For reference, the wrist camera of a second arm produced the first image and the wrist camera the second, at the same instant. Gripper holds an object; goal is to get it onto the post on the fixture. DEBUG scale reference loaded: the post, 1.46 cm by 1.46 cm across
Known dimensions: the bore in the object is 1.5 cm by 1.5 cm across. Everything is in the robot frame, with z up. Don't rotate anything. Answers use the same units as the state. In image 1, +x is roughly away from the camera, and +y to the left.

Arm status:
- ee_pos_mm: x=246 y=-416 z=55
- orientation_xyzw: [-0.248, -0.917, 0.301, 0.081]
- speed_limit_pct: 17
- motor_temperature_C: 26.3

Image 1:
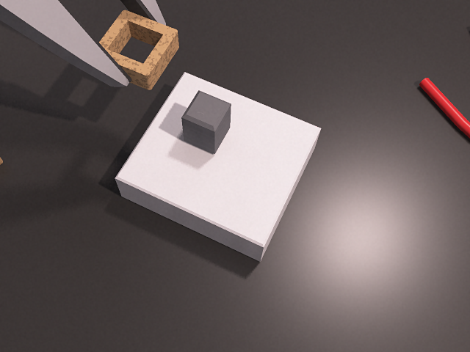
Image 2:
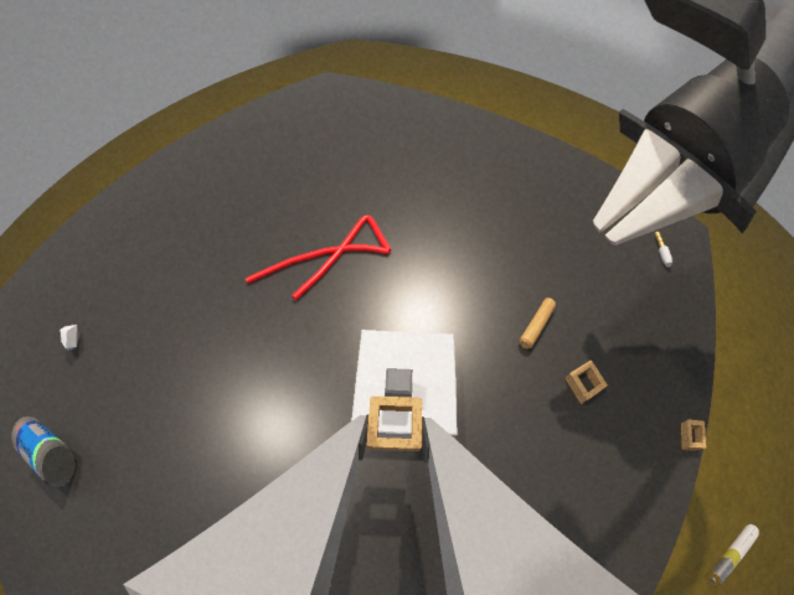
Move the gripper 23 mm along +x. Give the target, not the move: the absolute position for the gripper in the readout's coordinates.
x=269 y=-416 z=55
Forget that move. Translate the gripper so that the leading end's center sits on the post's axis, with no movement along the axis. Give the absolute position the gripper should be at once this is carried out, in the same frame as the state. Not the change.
x=230 y=-441 z=55
